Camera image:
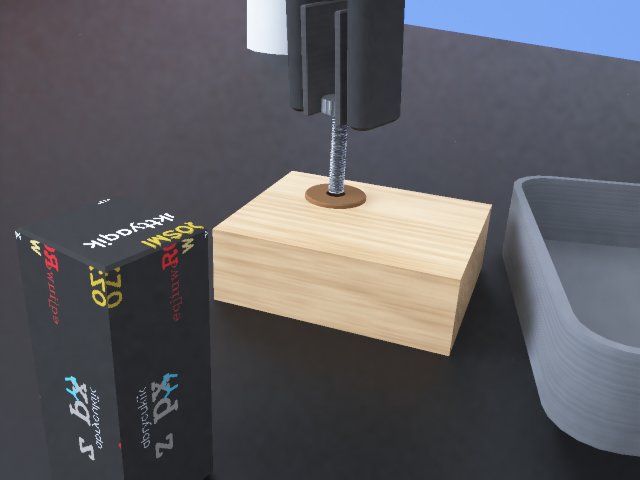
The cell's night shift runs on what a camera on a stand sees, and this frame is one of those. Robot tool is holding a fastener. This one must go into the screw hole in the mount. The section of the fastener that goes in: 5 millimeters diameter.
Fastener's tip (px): (336, 191)
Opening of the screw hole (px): (335, 193)
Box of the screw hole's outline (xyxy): [326, 190, 345, 196]
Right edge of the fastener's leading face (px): (343, 192)
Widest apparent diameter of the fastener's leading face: 15 px
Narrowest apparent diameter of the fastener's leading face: 5 px
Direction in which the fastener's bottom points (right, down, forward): [-0.05, 0.91, 0.41]
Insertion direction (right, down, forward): [-0.05, 0.91, 0.41]
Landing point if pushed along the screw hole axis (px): (335, 192)
